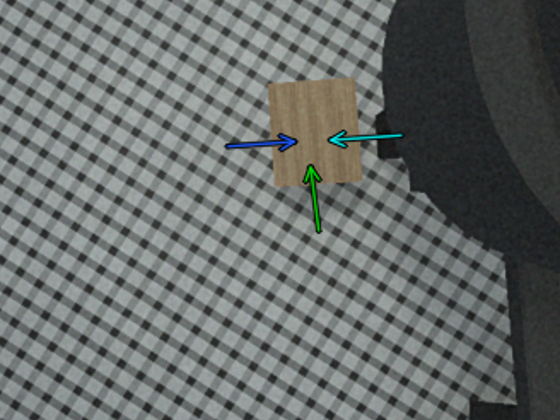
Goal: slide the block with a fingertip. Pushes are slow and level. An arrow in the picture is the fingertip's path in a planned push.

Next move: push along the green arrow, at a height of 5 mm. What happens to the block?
It slides along with almost no turn.

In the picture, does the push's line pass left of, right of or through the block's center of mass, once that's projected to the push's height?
Through it

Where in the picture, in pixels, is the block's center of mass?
(310, 137)

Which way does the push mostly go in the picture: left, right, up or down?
up

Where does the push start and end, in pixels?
From (318, 231) to (310, 167)
